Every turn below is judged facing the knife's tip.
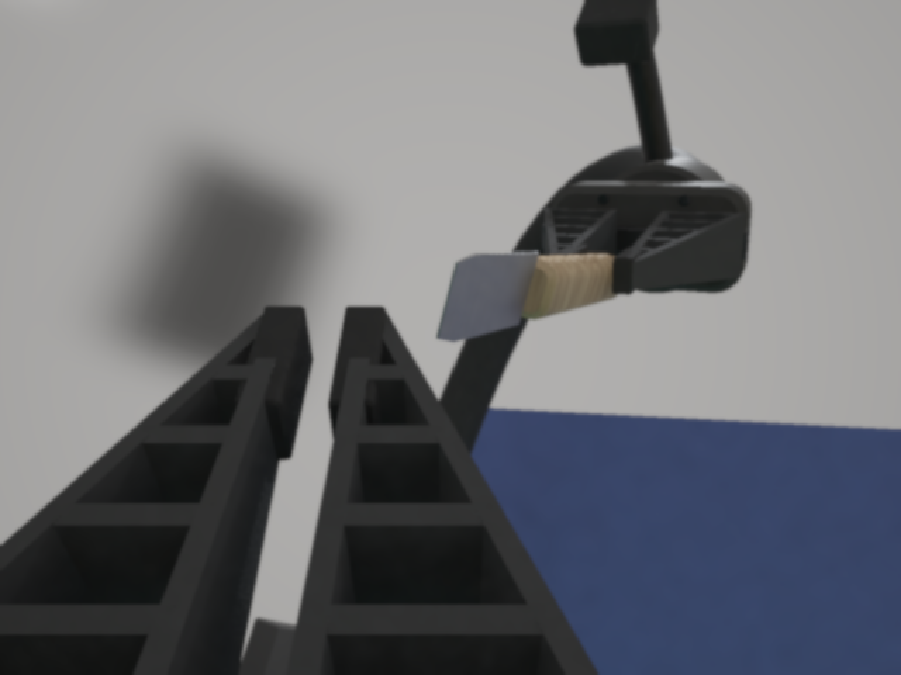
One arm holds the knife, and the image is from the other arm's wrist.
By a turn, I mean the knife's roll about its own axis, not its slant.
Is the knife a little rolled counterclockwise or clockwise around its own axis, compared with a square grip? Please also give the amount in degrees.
clockwise, 13°
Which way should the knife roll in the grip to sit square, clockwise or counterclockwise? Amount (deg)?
counterclockwise, 13°
